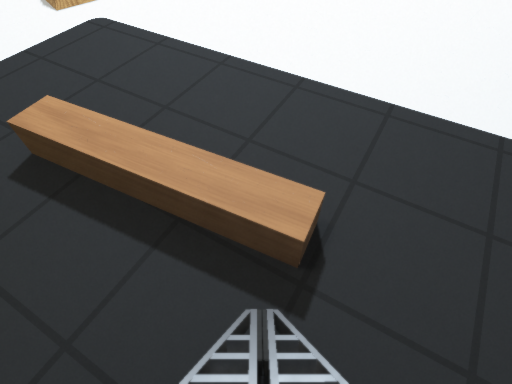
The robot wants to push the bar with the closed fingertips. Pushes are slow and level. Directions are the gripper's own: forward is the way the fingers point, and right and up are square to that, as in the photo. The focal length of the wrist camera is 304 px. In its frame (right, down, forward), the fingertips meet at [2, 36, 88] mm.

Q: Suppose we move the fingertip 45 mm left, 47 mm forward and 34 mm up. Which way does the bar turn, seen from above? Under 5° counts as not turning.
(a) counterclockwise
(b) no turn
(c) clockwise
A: a
